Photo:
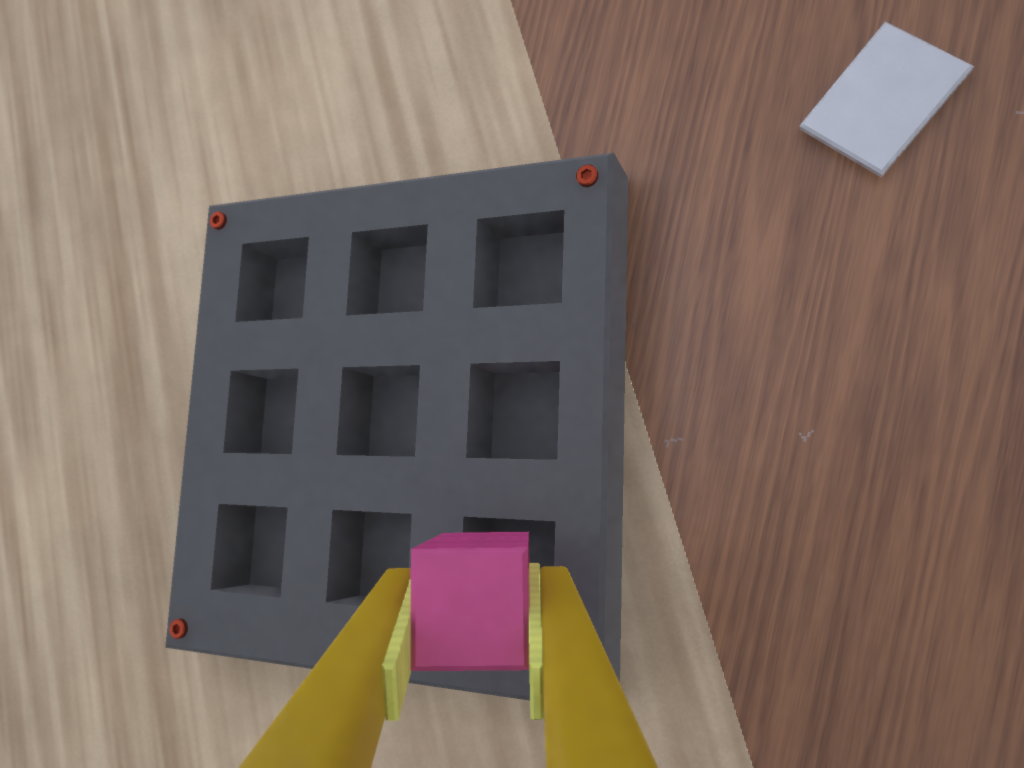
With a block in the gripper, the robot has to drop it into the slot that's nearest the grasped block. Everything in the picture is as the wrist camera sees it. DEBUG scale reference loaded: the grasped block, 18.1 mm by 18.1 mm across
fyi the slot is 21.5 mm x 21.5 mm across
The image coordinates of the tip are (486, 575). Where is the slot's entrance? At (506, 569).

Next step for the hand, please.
Swing the block's tail end 5° up in the image and 19° farther from the camera, pivoting on its tip. Roll it 3° clockwise, as seen from its tail end. Shift the block 0.29 cm closer to the camera. Then slide it straight in.

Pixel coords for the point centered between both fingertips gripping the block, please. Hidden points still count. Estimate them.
(477, 585)

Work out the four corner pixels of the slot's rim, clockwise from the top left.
(463, 516), (555, 521), (552, 626), (458, 616)

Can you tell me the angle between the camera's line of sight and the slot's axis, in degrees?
22

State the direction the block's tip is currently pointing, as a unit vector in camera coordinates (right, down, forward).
[0.03, 0.14, 0.99]

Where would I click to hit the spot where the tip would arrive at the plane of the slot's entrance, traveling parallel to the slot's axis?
(494, 574)
